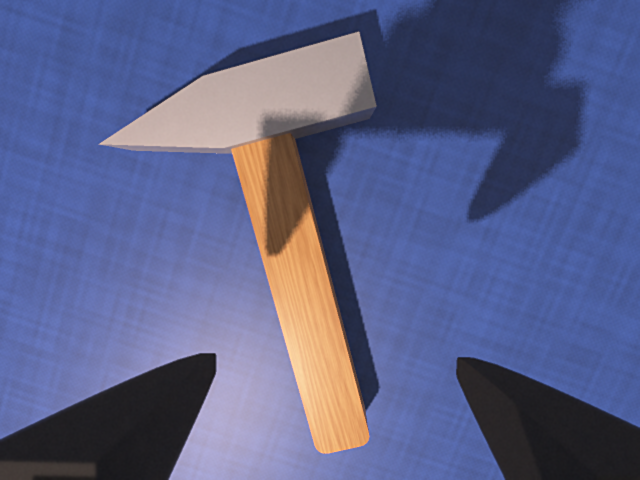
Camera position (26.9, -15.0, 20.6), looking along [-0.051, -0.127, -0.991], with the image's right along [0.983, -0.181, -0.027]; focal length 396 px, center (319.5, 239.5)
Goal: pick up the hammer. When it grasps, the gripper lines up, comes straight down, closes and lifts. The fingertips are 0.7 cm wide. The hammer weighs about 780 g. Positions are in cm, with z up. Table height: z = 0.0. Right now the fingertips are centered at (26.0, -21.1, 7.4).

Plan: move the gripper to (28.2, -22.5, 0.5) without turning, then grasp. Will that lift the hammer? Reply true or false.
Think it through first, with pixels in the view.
Open fingertips: (300, 323) and (460, 325)
Their height above the table: 0.5 cm
Way in: a finger hits the hammer at (297, 341).
Answer: false

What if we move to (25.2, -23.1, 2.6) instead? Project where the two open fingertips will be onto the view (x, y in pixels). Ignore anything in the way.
(237, 360) and (412, 363)

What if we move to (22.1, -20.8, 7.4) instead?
(109, 372) and (344, 376)

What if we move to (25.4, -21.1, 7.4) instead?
(199, 364) and (438, 368)

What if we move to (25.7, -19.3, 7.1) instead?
(199, 311) and (436, 314)
